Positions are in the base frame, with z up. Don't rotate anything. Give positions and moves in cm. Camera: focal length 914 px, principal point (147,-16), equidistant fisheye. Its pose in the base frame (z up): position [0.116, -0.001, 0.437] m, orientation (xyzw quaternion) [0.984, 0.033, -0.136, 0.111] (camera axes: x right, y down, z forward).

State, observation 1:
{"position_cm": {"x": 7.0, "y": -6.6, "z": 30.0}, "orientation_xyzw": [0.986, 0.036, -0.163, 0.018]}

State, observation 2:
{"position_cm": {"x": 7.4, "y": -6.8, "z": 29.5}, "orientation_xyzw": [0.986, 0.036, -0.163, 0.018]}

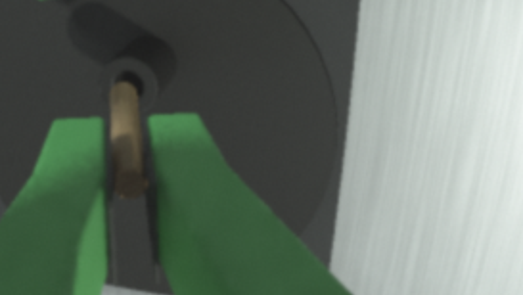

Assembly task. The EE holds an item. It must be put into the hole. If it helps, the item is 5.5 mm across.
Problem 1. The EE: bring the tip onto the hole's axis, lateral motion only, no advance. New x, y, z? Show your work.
Now at {"x": 7.4, "y": -6.8, "z": 29.5}
Move by {"x": -0.3, "y": -0.3, "z": 0.0}
x: 7.4 - 0.3 = 7.1
y: -6.8 - 0.3 = -7.1
z: 29.5 + 0.0 = 29.5
Final answer: {"x": 7.1, "y": -7.1, "z": 29.5}
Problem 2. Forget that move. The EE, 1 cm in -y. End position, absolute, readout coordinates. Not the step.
{"x": 7.4, "y": -7.8, "z": 29.5}
